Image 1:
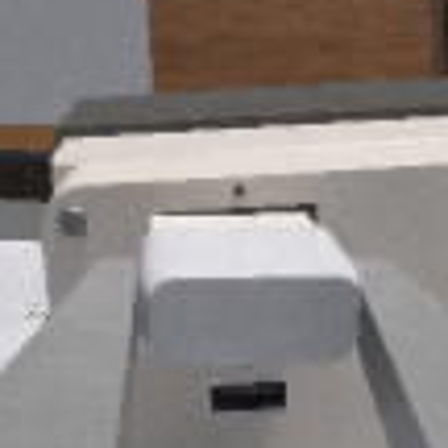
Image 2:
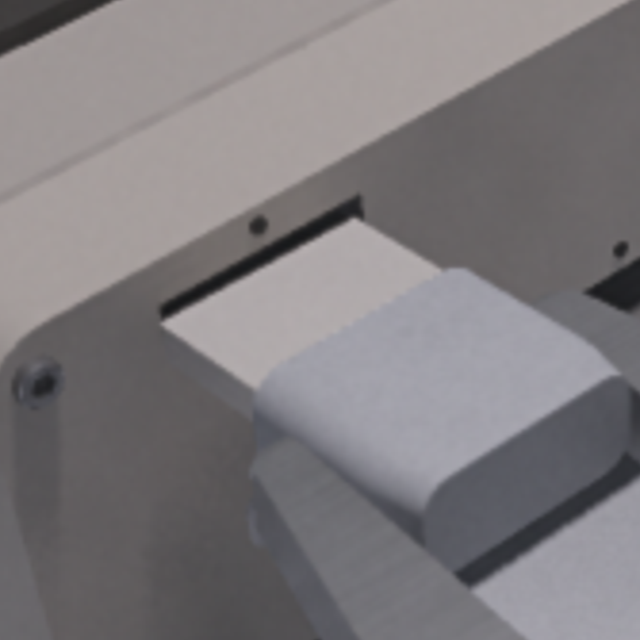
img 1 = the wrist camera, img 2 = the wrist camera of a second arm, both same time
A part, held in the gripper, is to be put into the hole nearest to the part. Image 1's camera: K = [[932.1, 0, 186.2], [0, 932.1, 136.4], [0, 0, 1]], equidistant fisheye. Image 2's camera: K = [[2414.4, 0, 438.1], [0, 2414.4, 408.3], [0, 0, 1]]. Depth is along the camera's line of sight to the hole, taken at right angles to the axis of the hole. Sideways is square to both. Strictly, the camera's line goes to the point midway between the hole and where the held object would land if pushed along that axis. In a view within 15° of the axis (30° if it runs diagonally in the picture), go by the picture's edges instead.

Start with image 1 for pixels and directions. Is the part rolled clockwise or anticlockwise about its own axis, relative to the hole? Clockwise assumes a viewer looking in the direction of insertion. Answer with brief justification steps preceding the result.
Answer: Across its leading end, its midline runs from (151, 238) to (305, 236)
Matched to the hole, that would run from (151, 242) to (305, 231)
So it's rolled about 3° clockwise
Answer: clockwise
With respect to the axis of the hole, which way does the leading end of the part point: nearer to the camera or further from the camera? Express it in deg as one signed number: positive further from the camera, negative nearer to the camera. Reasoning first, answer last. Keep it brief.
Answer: Leading end at (228, 237)
30 mm back along its center line: (248, 300)
If it were straight, that would be at (238, 305)
The difference has a component of 3.3 px nearer to the camera
At about 7.53 px/mm, that's 3.3 / 7.53 = 0.4 mm
Its back end leans asin(0.4 / 30) = 1° that way, so its leading end points further from the camera
Answer: 1
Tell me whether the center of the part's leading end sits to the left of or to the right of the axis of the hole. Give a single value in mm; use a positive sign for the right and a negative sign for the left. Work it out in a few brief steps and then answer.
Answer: Leading end at (228, 237), hole at (241, 231)
Gap along the axis ≈ 1.9 mm
Pushed straight in, it lands at (228, 233)
Its miss has a component of 12.8 px to the left
Scale that way ≈ 6.39 px/mm
Offset = 12.8 / 6.39 = 2.0 mm
Answer: -2.0
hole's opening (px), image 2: (267, 279)
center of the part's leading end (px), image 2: (262, 299)
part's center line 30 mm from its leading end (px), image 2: (471, 435)
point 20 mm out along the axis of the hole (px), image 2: (394, 374)
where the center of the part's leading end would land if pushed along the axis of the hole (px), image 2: (251, 290)
